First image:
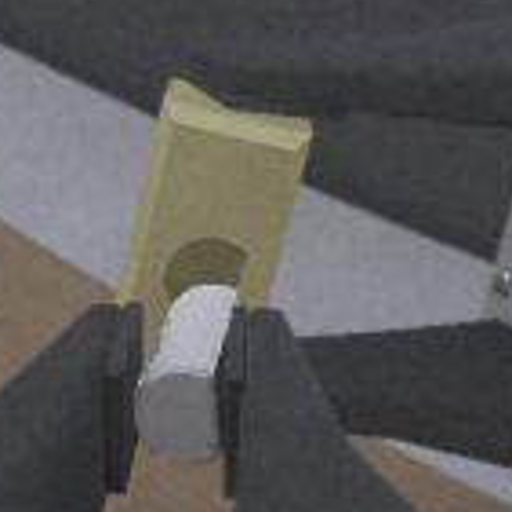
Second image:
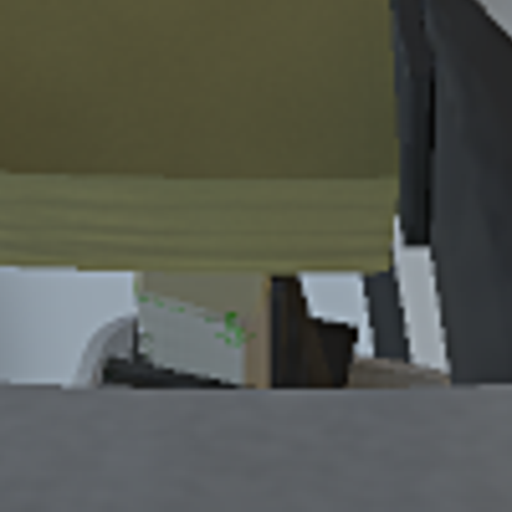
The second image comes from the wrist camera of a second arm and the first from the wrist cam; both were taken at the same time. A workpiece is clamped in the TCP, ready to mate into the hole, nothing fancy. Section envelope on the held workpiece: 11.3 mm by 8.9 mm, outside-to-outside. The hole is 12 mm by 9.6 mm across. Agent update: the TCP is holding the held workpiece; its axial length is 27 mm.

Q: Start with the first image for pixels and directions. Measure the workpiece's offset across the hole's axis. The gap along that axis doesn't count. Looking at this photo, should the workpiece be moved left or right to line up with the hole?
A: It should be moved left.
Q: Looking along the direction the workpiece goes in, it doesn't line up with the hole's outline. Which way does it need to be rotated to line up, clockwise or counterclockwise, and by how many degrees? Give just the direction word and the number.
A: clockwise 18
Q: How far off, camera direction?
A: 1.8 mm too far from the camera.
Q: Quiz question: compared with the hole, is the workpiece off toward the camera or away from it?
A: Away from it
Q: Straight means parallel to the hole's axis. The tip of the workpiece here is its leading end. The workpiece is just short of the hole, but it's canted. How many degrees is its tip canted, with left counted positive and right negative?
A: -4°
